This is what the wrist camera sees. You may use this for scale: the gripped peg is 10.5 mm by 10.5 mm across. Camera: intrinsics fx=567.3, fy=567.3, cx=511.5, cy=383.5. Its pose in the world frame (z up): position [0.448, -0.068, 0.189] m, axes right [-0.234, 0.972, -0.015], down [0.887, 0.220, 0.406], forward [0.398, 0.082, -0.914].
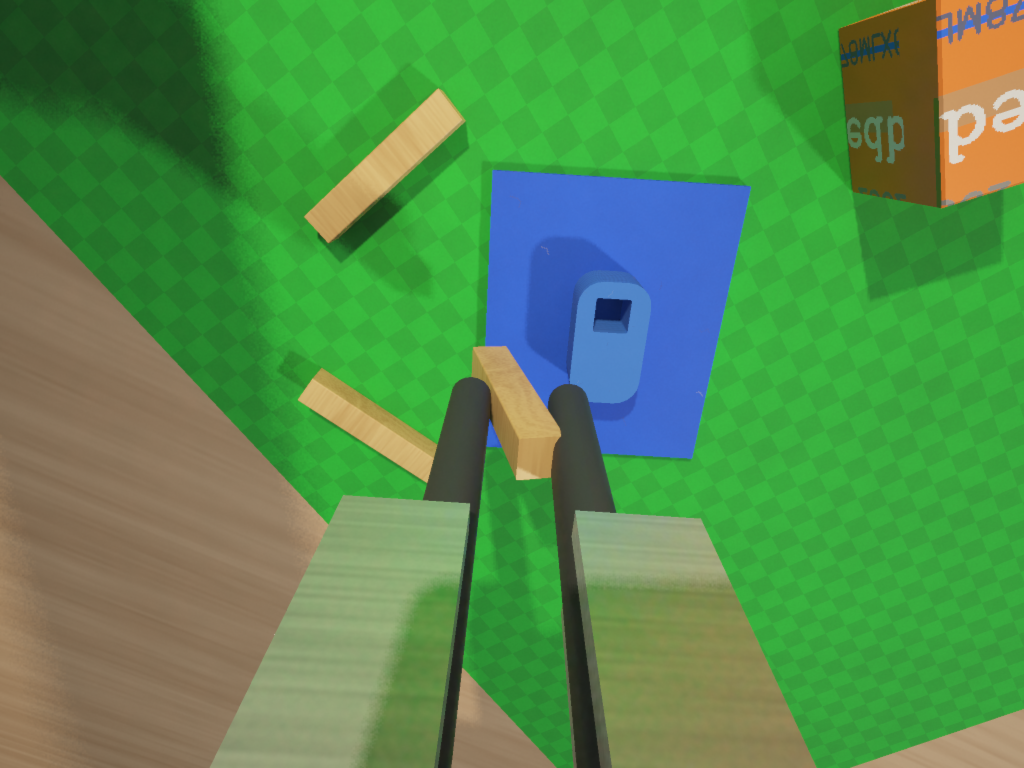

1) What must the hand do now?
Tilt the gripped peg's rear end 14.3 degrees left and 3.6 degrees toward the camera, pivoting on its tip. Move the gripped peg 39.3 mm right and 5.9 mm toward the camera. Then guide it straight in.

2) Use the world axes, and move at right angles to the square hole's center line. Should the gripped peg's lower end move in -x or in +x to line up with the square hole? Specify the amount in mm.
20.7 mm -x

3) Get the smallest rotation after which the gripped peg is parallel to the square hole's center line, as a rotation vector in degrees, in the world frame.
[15, 2, 0]

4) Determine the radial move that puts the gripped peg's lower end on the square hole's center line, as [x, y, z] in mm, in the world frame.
[-20.7, 33.9, 0.0]
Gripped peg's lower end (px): (489, 362)
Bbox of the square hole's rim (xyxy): [592, 297, 632, 333]
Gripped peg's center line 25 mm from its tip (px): (508, 398)
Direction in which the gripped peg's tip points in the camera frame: [-0.24, -0.41, 0.88]
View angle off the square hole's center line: 19.3 degrees
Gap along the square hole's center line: 8.8 mm
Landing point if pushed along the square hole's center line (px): (490, 352)
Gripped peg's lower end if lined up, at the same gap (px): (616, 324)
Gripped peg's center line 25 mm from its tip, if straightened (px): (484, 397)
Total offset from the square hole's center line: 39.7 mm
